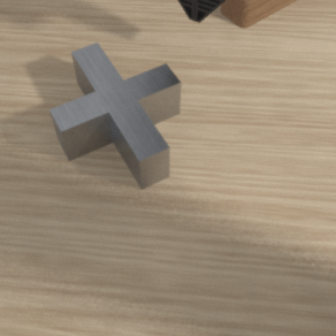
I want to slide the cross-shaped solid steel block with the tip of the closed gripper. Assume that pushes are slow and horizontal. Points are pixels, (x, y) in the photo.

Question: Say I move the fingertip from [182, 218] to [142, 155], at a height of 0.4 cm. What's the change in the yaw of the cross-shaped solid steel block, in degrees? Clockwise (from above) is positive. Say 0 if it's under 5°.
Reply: 0
